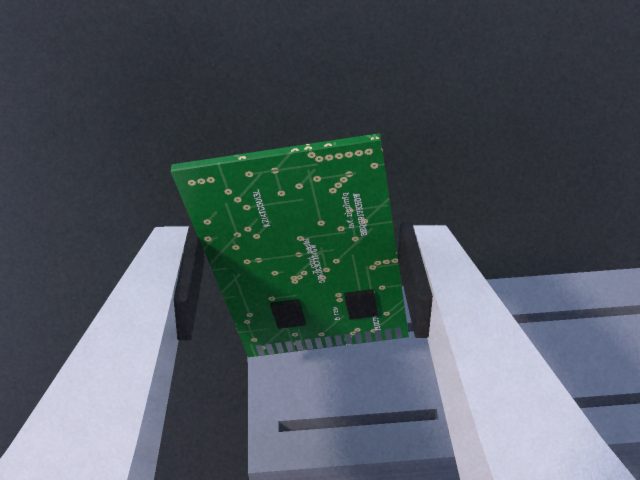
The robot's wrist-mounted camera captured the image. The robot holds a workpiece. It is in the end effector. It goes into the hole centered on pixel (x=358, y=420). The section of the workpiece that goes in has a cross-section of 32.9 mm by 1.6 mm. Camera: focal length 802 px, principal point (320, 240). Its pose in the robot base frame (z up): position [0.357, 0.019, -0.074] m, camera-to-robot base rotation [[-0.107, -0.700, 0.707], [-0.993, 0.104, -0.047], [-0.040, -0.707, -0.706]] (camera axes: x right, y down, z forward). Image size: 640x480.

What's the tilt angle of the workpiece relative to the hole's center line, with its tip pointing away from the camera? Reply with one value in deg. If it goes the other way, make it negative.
+3.6
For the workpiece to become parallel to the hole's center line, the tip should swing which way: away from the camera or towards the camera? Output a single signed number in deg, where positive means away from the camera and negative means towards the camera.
-3.6
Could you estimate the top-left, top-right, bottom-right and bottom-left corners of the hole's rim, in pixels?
(278, 421), (436, 408), (438, 419), (278, 432)
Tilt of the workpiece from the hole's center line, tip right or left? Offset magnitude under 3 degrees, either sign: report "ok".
Right
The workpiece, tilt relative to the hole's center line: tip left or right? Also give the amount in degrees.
7.1 degrees right
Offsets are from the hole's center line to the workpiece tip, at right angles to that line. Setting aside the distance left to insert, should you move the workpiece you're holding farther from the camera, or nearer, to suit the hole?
Nearer
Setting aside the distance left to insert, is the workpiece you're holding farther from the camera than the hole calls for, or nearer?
Farther
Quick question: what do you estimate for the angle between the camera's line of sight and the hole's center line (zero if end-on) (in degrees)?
32.3
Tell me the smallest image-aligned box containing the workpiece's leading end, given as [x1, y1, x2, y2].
[248, 331, 409, 357]
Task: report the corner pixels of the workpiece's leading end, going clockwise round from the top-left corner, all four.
(248, 351), (408, 331), (409, 337), (248, 357)
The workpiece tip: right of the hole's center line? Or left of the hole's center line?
Left
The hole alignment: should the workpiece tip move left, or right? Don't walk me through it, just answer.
Right
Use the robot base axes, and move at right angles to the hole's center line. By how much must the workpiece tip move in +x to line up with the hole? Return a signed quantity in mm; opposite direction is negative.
-7
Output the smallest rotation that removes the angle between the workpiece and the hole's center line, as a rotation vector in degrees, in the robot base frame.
[7, 3, 0]
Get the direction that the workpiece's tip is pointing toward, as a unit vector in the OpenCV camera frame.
[0.16, 0.65, 0.74]
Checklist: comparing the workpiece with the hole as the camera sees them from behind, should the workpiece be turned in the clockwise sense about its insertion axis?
No
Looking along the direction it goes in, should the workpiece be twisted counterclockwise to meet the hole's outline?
Yes.
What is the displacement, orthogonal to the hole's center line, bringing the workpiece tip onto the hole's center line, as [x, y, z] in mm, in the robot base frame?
[-7.2, -5.0, 0.0]
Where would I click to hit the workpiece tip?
(327, 344)
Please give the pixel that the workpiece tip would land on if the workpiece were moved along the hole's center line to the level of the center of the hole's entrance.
(330, 394)
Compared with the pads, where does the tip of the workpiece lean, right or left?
Right
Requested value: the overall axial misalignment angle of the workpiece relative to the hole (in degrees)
7.9
